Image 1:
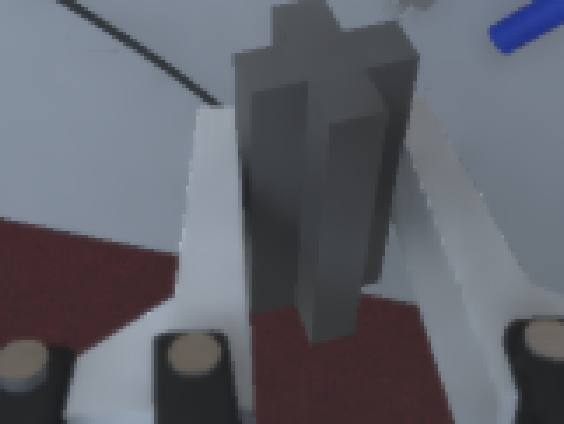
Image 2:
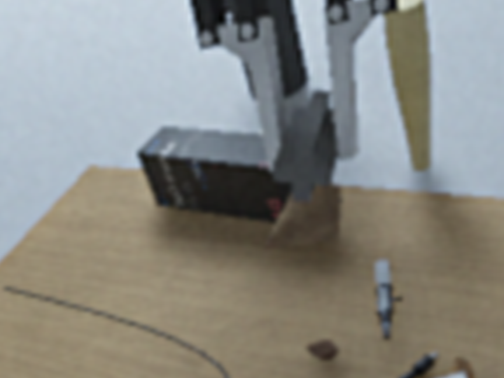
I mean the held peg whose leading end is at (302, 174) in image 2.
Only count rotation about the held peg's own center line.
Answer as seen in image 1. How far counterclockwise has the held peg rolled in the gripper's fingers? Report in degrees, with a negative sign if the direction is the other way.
14
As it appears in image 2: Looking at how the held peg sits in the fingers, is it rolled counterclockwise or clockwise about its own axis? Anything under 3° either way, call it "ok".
Clockwise
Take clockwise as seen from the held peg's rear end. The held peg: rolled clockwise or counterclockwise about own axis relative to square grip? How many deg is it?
14° counterclockwise
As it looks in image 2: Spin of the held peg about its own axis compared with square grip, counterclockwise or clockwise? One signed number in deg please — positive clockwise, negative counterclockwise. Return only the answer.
14
